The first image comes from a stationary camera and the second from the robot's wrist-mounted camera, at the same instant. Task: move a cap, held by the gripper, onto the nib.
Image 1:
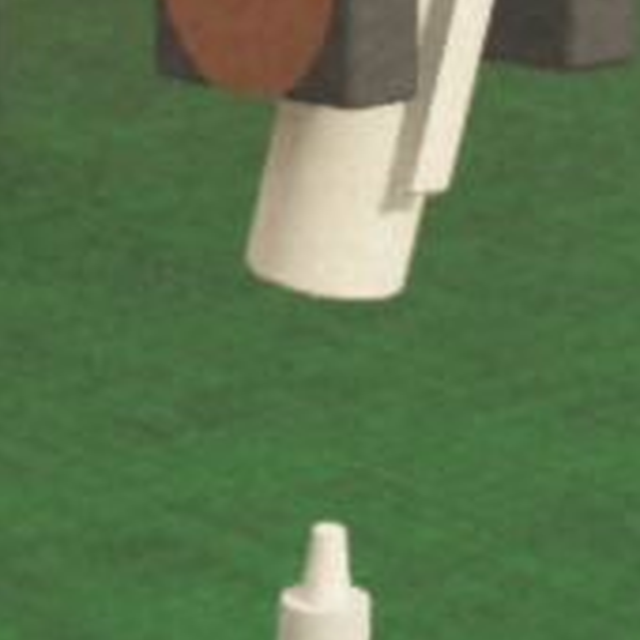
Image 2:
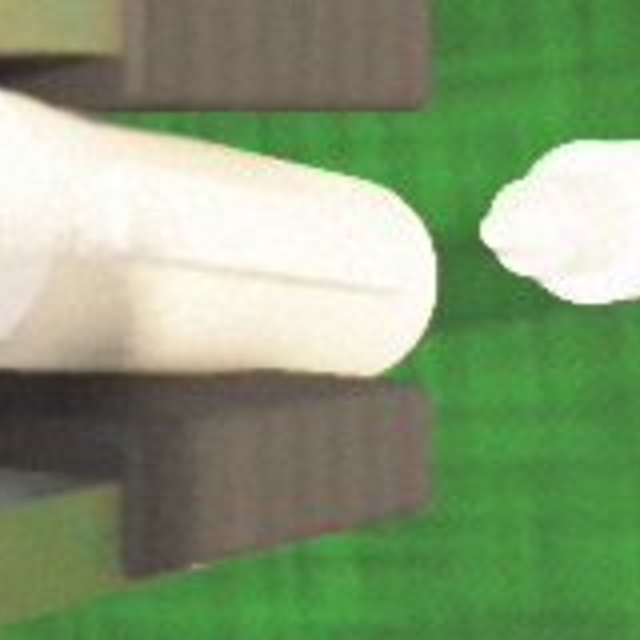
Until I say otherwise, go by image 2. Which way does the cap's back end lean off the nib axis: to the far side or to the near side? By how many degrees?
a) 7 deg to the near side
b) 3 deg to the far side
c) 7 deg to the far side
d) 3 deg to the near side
a

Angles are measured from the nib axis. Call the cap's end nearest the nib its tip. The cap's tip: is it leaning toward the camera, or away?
away

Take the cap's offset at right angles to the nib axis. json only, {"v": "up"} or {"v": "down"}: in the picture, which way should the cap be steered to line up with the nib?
{"v": "up"}

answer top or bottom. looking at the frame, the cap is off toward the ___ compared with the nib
bottom

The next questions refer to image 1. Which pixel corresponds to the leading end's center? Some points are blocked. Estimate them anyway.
(323, 273)

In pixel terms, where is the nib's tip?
(329, 529)

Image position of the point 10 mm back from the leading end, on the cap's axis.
(353, 143)

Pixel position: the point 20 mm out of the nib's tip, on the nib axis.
(344, 273)

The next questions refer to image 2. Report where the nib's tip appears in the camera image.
(496, 230)

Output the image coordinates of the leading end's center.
(342, 279)

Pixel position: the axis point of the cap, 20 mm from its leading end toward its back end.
(186, 257)

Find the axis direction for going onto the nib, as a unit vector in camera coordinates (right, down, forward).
[0.56, 0.00, 0.83]

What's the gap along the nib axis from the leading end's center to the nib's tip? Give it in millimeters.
20.3 mm

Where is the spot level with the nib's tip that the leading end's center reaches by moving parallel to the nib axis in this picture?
(497, 261)

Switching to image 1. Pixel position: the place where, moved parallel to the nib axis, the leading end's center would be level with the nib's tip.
(308, 533)
